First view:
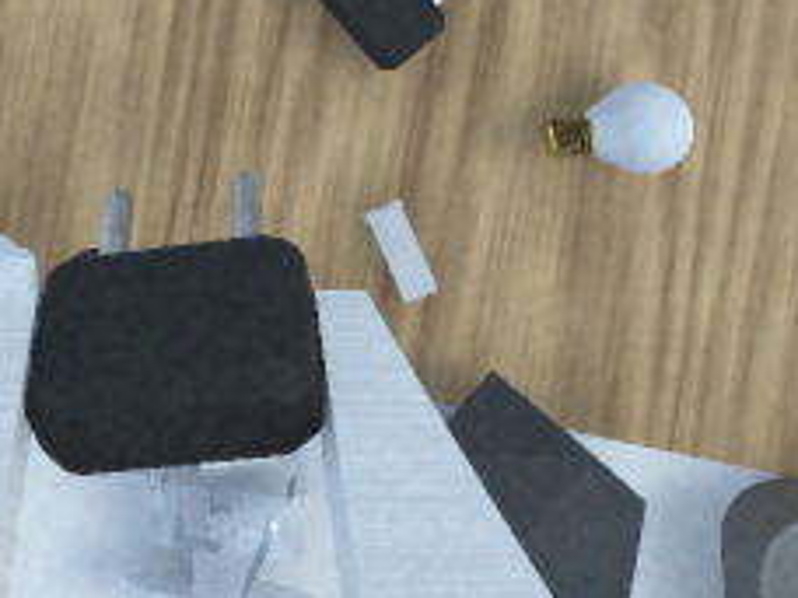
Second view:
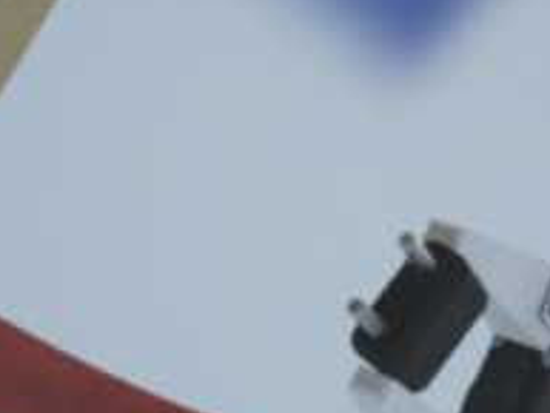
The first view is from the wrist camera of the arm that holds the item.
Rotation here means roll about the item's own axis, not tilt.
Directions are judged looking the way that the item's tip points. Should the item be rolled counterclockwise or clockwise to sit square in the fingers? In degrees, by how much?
Clockwise, 12°
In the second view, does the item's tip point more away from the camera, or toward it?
Toward
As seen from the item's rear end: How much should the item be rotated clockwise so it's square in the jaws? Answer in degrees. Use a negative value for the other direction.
12
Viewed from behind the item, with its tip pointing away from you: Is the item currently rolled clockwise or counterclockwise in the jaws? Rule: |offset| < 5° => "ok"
Counterclockwise
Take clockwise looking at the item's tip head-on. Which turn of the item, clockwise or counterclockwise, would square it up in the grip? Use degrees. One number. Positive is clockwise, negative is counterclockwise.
-12
